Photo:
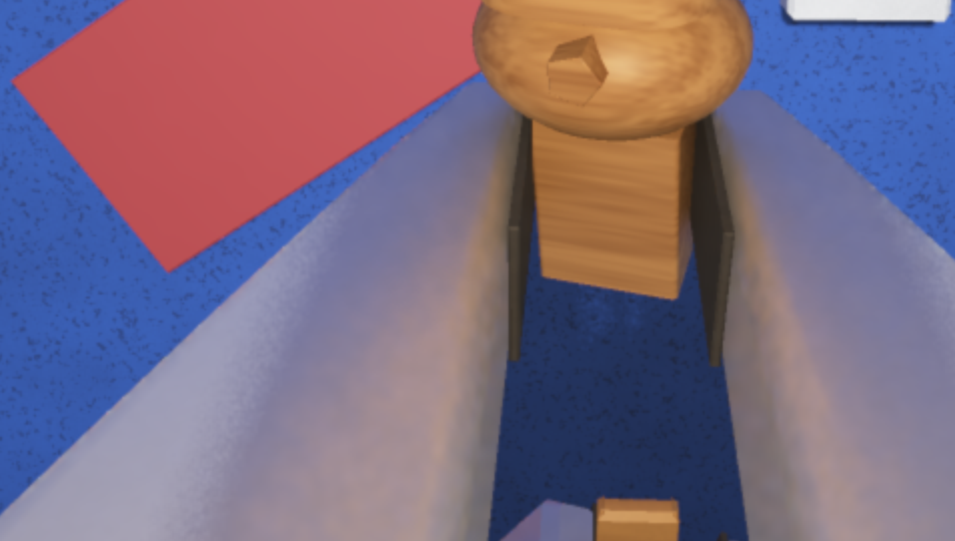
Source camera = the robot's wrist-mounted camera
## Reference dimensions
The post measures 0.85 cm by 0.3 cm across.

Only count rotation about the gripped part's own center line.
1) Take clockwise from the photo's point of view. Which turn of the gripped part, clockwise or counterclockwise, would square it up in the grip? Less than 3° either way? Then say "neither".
Counterclockwise
